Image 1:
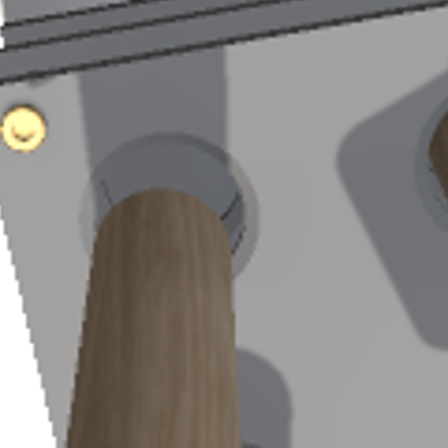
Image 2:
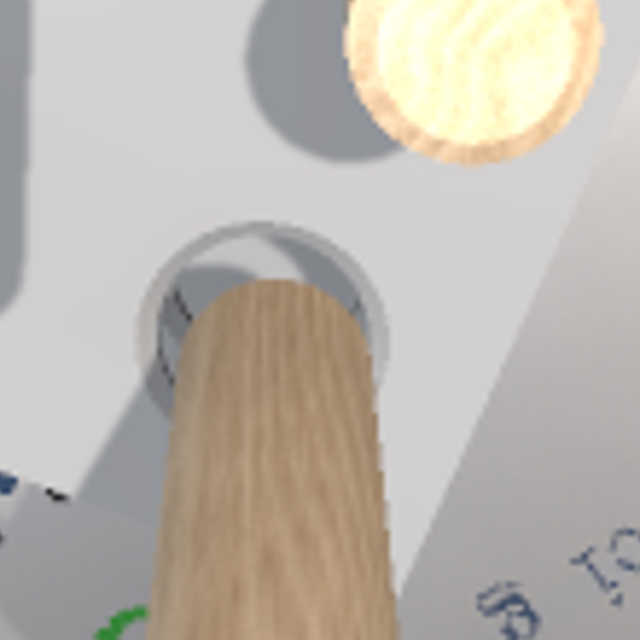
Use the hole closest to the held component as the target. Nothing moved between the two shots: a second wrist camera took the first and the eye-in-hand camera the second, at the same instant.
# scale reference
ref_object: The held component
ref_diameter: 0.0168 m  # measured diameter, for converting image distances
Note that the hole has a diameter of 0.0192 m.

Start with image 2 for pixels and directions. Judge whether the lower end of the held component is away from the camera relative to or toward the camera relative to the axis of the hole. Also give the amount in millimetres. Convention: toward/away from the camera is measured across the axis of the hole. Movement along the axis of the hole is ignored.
Toward, 0.7 mm
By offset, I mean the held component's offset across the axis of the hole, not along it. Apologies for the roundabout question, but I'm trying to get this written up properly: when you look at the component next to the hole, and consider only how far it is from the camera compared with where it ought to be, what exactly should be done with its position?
Move it farther from the camera
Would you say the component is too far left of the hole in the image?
No
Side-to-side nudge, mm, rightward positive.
-1.2 mm
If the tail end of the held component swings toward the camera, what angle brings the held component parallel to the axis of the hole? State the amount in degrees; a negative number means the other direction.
-2
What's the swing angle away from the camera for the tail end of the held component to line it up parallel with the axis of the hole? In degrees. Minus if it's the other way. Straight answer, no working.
+2
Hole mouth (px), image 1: [169, 221]
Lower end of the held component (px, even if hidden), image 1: [162, 248]
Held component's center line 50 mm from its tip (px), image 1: [154, 432]
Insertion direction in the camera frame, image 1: [-0.02, -0.43, 0.90]
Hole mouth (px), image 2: [262, 344]
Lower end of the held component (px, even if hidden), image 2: [275, 365]
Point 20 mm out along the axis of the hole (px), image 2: [256, 428]
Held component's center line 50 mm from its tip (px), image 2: [273, 594]
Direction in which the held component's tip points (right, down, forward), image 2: [-0.04, -0.40, 0.92]
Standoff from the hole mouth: 7.0 mm
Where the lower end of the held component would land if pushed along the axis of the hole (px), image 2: [277, 337]
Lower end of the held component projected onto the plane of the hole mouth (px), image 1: [163, 230]
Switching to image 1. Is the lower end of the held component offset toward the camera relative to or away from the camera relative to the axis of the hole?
Away
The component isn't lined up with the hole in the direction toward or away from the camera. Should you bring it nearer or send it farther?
Nearer
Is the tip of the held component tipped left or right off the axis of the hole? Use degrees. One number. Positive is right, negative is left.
0
